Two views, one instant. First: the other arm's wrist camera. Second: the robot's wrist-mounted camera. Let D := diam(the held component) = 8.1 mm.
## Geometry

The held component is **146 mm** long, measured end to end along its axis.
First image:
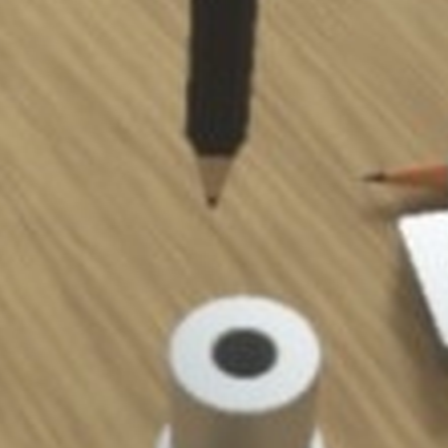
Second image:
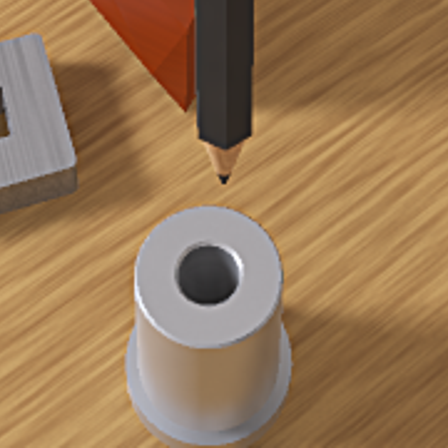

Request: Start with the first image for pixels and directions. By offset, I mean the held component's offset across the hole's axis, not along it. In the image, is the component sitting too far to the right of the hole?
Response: No
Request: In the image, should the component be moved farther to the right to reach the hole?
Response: Yes
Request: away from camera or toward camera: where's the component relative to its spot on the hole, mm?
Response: toward camera, 2 mm
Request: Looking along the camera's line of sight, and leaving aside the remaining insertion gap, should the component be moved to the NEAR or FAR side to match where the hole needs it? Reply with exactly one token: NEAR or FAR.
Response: FAR
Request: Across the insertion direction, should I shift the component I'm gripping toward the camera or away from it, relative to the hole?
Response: I should shift it away from the camera.
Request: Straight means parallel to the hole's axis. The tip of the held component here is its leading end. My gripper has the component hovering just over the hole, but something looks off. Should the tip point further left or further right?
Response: Further right.
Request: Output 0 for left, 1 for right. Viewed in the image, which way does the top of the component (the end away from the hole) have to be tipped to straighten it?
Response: 0
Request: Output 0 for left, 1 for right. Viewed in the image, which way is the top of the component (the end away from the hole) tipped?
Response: 1
